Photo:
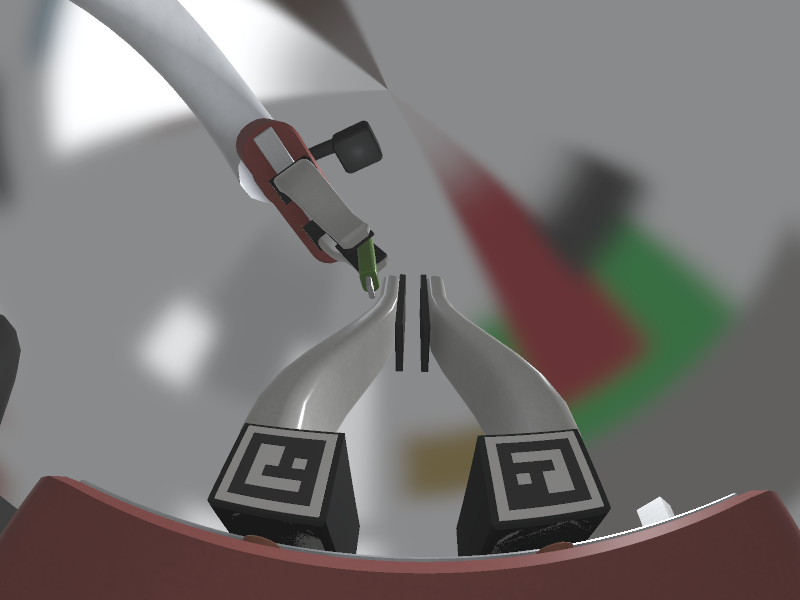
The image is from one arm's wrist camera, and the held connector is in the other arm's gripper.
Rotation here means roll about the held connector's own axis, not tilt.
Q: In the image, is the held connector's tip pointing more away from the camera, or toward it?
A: Toward
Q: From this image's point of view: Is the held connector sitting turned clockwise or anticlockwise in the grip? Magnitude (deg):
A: Clockwise, 15°
